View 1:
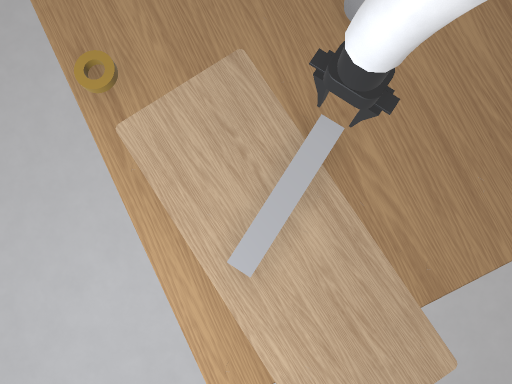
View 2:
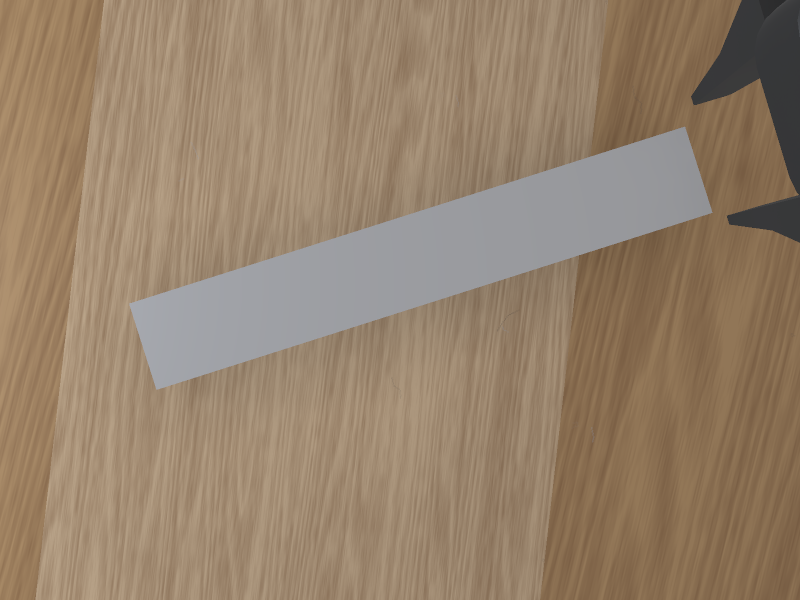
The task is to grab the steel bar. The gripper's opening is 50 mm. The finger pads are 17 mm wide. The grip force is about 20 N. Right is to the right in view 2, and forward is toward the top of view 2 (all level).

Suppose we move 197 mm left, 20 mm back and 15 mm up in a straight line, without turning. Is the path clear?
Yes.
